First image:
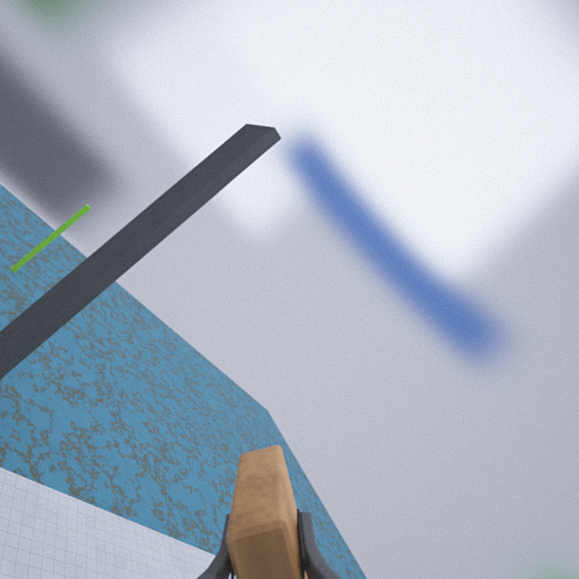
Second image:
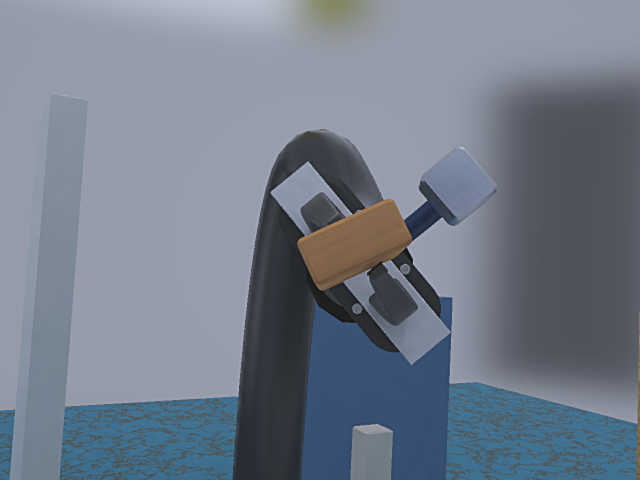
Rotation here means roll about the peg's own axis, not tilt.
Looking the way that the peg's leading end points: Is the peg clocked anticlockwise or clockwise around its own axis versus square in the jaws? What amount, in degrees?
Anticlockwise, 14.5°
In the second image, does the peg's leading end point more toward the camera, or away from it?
Toward
